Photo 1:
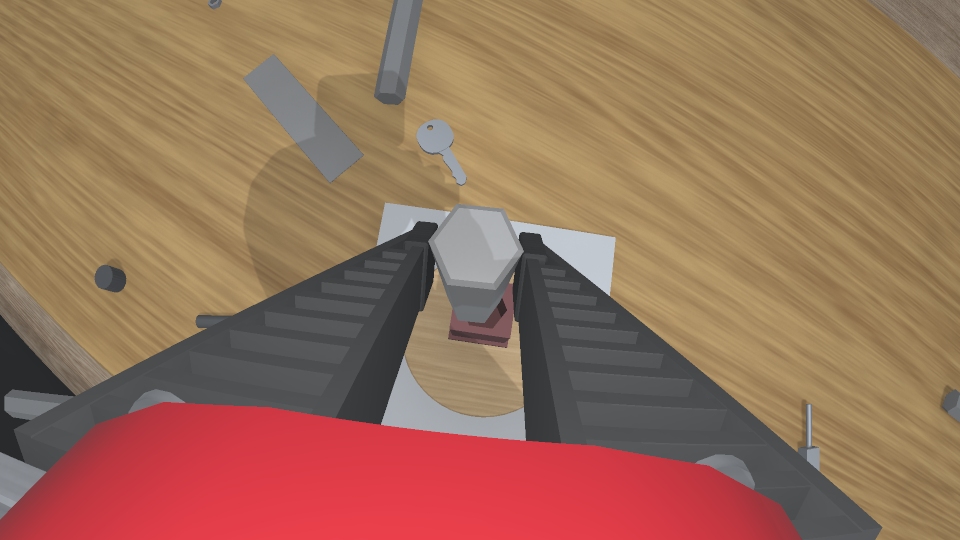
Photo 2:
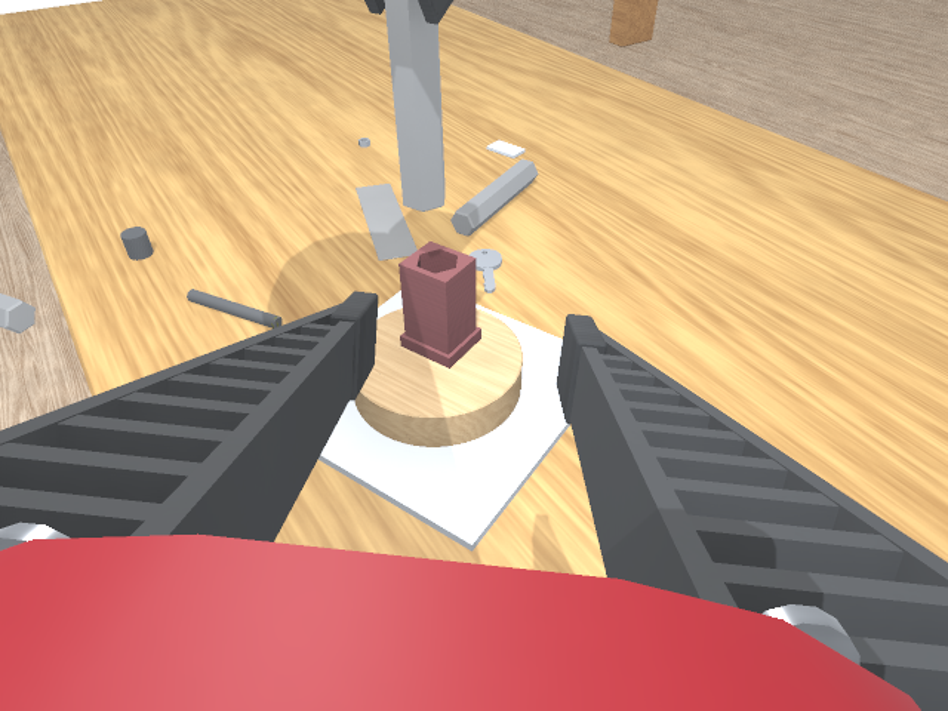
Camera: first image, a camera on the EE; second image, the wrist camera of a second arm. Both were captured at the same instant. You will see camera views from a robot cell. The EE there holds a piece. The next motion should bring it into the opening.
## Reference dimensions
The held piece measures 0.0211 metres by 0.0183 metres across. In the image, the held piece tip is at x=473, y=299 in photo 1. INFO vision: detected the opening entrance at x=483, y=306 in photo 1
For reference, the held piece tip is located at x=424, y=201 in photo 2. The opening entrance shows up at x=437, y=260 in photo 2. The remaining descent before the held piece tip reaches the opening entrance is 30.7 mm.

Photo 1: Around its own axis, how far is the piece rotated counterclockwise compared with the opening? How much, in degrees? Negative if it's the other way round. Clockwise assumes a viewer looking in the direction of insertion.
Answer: 3

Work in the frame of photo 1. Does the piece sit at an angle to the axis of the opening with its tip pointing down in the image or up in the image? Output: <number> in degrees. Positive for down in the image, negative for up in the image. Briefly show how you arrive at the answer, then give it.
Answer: Tip at x=473, y=299
50 mm back along its center line: x=474, y=280
If it were straight, that would be at x=474, y=278
The difference has a component of 2.1 px down in the image
At about 3.18 px/mm, that's 2.1 / 3.18 = 0.7 mm
Its top leans asin(0.7 / 50) = 1° that way, so its tip points up in the image
Answer: -1
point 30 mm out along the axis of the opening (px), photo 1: x=485, y=298
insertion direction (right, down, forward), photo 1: [-0.02, 0.18, 0.98]
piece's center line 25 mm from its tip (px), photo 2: x=421, y=149
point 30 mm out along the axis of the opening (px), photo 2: x=434, y=204
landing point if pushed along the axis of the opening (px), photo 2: x=428, y=259
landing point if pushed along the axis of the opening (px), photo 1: x=473, y=308
